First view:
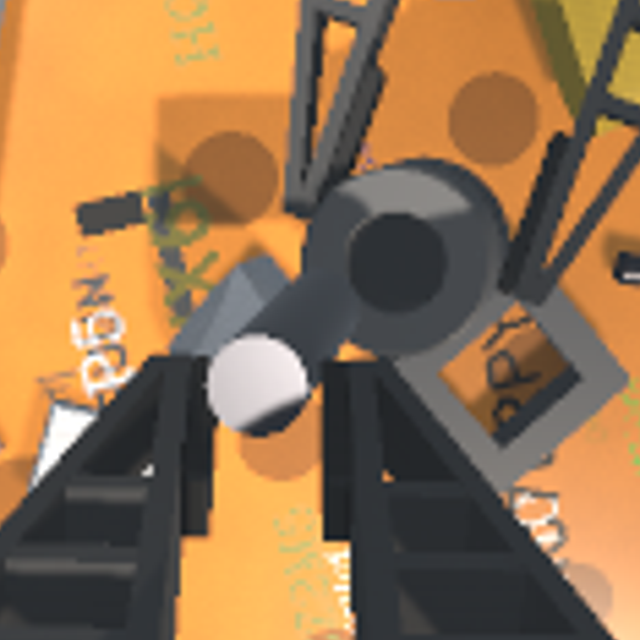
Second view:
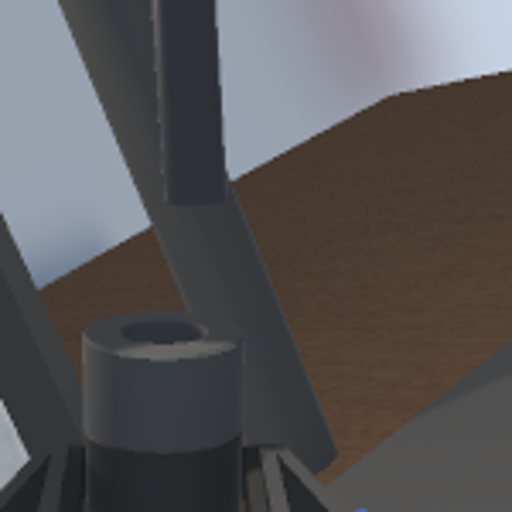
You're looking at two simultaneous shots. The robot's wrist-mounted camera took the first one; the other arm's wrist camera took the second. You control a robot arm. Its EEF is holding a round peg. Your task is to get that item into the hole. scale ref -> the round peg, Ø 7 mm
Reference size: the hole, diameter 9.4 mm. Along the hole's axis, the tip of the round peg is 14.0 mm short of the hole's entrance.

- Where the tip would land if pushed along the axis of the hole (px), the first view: (344, 292)
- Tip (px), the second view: (196, 200)
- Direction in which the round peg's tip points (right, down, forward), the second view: [0.06, 0.94, 0.34]
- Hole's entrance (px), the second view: (163, 331)
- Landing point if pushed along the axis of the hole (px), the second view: (195, 320)
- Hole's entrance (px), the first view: (395, 262)

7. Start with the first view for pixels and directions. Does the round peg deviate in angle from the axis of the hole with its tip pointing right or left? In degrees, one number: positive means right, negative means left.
-3

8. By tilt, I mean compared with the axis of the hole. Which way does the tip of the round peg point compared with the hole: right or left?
Left

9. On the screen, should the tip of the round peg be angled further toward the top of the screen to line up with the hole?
No

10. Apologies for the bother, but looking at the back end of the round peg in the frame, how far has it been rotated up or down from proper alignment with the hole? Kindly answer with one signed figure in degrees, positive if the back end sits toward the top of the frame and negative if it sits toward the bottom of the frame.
-2°

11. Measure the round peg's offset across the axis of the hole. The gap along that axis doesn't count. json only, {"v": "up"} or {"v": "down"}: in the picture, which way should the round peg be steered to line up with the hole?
{"v": "up"}
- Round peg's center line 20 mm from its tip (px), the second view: (185, 21)
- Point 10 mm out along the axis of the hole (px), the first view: (380, 272)
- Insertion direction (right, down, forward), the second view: [0.00, 0.94, 0.35]
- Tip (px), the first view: (319, 308)
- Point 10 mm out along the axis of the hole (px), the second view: (163, 243)

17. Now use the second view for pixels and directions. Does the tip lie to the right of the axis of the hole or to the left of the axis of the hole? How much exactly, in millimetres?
Right, 3.5 mm

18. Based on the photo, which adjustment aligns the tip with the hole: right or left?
Left
